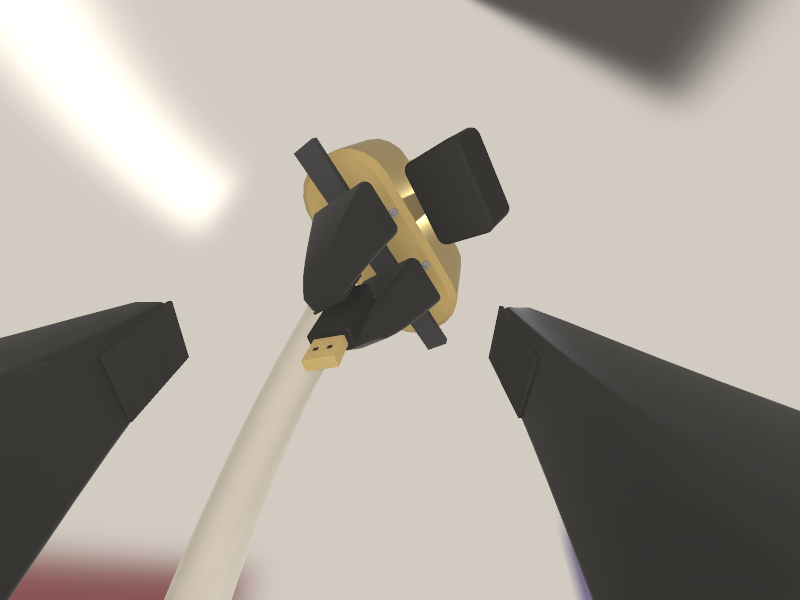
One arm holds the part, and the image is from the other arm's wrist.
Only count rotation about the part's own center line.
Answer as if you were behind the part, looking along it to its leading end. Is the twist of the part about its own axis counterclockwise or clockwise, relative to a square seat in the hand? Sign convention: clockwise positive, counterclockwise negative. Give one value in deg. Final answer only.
-16
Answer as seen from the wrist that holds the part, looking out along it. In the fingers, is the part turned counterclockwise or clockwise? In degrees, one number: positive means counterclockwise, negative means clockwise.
16
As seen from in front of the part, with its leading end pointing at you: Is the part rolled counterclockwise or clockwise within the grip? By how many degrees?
Clockwise, 16°
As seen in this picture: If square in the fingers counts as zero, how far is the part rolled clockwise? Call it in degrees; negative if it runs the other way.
16
